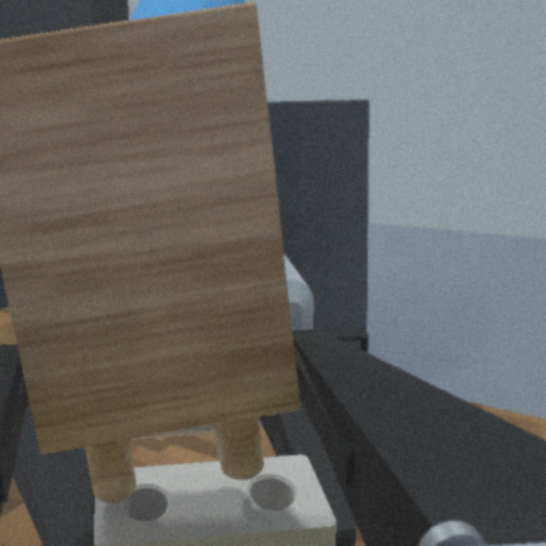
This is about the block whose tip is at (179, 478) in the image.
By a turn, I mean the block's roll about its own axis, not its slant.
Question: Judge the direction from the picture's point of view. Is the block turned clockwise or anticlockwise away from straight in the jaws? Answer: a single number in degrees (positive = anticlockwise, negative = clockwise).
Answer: 0
